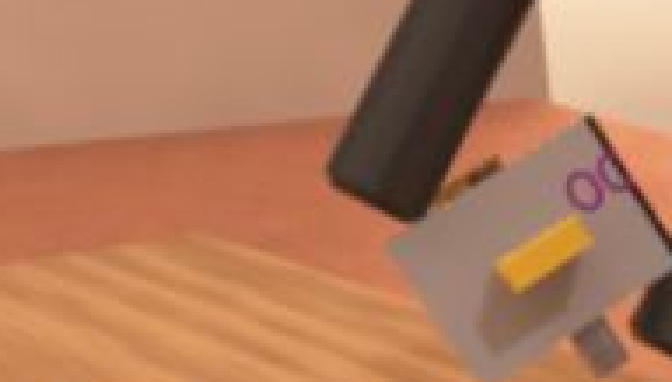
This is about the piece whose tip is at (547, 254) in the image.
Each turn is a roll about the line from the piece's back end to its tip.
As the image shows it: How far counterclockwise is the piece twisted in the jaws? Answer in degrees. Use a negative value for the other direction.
-30

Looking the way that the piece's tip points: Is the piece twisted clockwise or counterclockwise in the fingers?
counterclockwise

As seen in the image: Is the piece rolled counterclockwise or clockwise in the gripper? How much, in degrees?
clockwise, 30°
